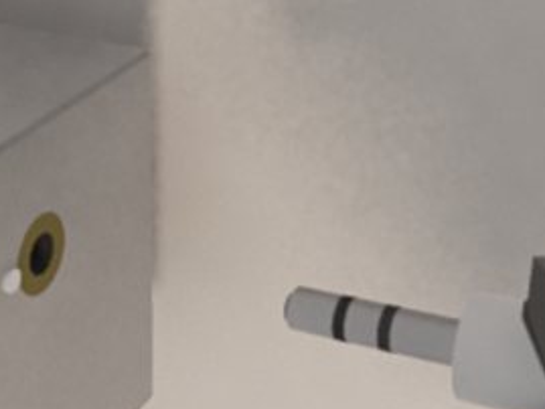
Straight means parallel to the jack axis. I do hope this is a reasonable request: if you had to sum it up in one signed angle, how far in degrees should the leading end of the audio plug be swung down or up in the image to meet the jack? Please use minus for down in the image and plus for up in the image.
+2°
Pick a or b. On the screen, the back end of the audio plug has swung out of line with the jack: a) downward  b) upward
b
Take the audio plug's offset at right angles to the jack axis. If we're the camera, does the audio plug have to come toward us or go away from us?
toward us
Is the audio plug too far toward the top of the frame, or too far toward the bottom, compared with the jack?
Too far toward the top
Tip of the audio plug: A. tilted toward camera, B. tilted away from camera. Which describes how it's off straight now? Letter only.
B
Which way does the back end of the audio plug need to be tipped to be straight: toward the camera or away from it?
The back end needs to be tipped away from the camera.
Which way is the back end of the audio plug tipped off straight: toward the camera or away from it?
The back end is tipped toward the camera.
